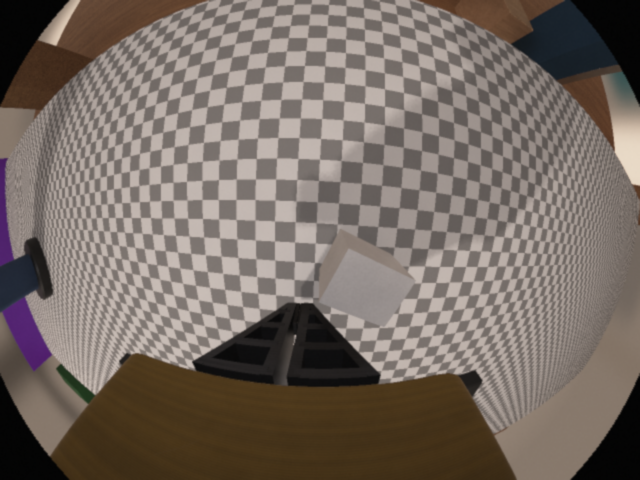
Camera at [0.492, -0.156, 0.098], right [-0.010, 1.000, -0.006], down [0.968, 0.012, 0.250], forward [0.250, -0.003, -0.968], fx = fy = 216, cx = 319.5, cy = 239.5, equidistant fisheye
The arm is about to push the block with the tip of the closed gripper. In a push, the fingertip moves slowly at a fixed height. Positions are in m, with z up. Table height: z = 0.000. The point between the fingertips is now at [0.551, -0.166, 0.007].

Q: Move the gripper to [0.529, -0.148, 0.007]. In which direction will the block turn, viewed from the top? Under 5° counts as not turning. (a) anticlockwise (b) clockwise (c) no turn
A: b

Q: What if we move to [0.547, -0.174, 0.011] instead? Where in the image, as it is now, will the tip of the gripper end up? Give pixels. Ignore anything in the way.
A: [281, 306]
